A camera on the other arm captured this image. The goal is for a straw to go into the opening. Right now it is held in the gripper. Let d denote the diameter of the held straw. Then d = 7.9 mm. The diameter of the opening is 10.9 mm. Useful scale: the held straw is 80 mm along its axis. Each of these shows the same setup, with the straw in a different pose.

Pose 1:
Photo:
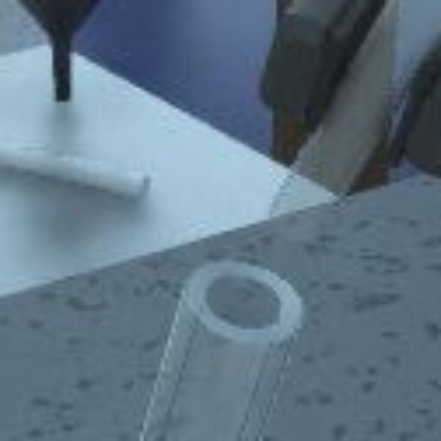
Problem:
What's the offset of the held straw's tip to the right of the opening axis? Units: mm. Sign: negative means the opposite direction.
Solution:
3.2
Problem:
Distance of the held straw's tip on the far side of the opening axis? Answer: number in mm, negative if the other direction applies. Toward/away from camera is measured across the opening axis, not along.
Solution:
6.1
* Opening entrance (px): (244, 301)

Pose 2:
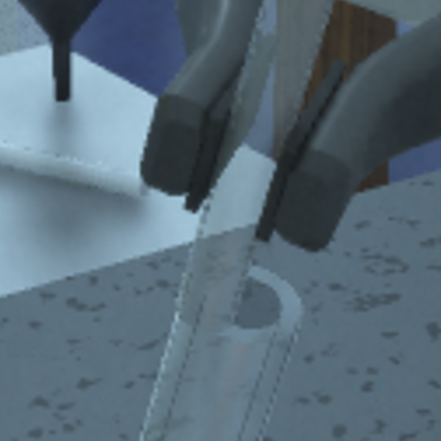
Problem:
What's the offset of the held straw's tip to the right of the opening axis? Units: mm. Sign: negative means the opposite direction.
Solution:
-4.6
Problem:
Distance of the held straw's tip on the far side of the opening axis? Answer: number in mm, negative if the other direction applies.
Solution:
-4.5
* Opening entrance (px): (244, 301)

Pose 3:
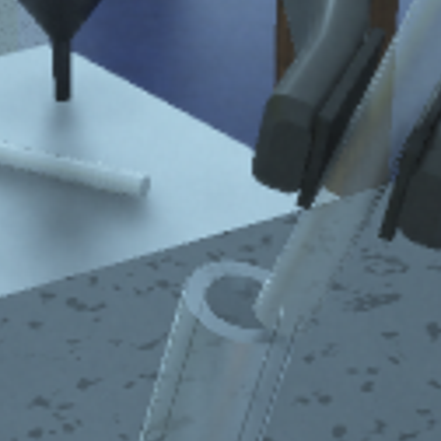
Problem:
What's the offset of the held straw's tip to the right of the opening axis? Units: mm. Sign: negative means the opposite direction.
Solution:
5.4
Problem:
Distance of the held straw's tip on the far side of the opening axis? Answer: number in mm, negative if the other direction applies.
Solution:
-3.9
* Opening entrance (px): (244, 301)

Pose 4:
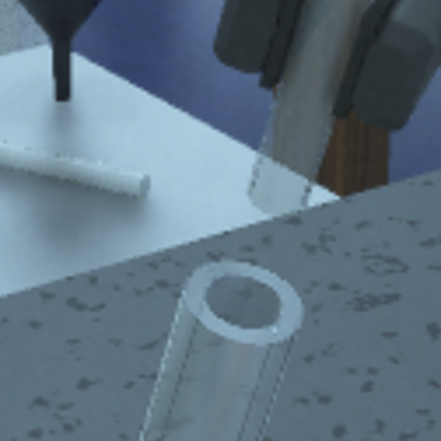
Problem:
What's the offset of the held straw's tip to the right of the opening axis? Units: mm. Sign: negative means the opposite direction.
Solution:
0.0
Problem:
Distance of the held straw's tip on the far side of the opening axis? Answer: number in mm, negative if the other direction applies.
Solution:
0.0
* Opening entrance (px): (244, 301)

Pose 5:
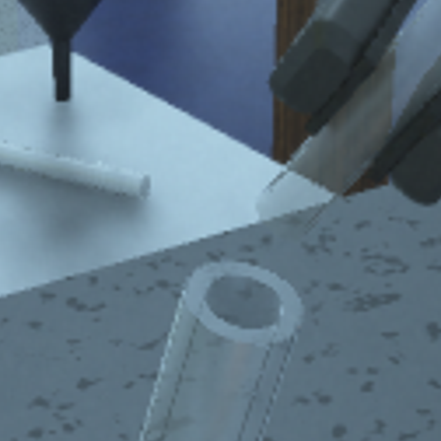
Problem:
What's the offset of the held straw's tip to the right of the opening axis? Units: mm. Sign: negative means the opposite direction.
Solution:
1.4
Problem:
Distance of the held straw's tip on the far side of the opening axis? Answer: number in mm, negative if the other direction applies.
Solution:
1.0
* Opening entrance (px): (244, 301)

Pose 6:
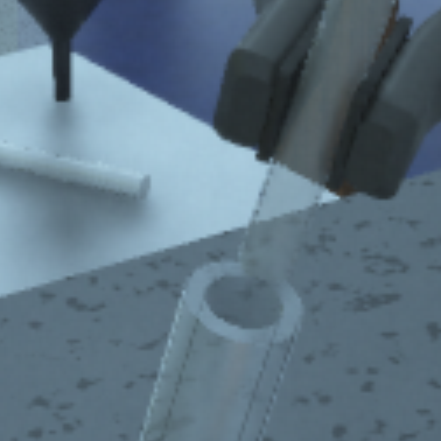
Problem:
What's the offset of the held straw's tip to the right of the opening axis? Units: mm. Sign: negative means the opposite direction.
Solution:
1.2
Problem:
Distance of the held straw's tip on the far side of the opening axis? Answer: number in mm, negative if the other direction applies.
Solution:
7.1
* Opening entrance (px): (244, 301)

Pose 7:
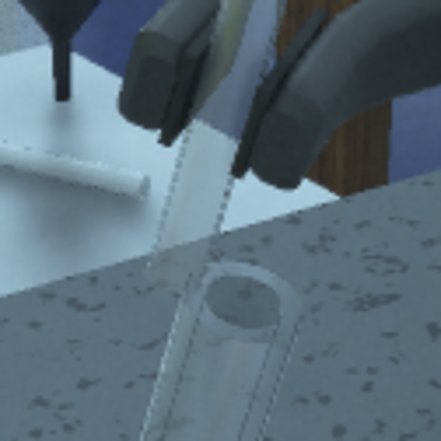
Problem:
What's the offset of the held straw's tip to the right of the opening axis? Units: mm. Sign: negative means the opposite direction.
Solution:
-9.8
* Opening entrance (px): (244, 301)

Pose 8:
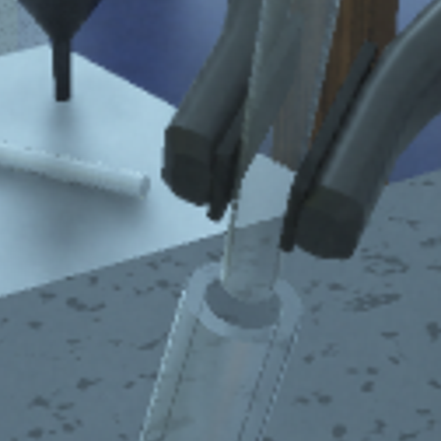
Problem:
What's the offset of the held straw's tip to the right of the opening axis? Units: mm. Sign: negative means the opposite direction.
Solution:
-0.2
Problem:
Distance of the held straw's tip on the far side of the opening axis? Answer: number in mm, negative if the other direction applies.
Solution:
0.1
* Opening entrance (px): (244, 301)
